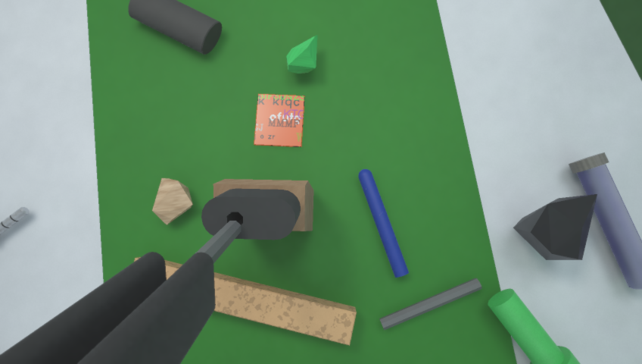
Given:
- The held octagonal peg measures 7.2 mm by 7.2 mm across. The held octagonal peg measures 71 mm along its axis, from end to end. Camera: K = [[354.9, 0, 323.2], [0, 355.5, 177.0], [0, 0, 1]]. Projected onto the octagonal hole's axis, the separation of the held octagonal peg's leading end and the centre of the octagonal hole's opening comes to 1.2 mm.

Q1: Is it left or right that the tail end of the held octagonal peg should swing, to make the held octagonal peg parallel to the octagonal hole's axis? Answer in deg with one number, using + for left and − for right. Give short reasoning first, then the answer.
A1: Tip at (233, 228)
30 mm back along its center line: (211, 250)
If it were straight, that would be at (210, 249)
The difference has a component of 1.5 px right
At about 2.57 px/mm, that's 1.5 / 2.57 = 0.6 mm
Its tail end leans asin(0.6 / 30) = 1° that way, so its tip points left
Answer: 1

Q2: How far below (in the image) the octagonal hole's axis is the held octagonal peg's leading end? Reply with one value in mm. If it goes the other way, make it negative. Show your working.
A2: Tip at (233, 228), octagonal hole at (234, 219)
Gap along the axis ≈ 1.2 mm
Pushed straight in, it lands at (234, 227)
Its miss has a component of 7.9 px down in the image
Scale that way ≈ 2.08 px/mm
Offset = 7.9 / 2.08 = 3.8 mm
Answer: 3.8

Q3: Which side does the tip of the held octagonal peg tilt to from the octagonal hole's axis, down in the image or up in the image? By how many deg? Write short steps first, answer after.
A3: Tip at (233, 228)
30 mm back along its center line: (211, 250)
If it were straight, that would be at (210, 249)
The difference has a component of 1.1 px down in the image
At about 2.52 px/mm, that's 1.1 / 2.52 = 0.4 mm
Its tail end leans asin(0.4 / 30) = 1° that way, so its tip points up in the image
Answer: 1 degree up

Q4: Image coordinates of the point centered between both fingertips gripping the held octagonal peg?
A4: (180, 282)

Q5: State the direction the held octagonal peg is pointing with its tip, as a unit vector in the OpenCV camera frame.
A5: [0.02, -0.15, 0.99]
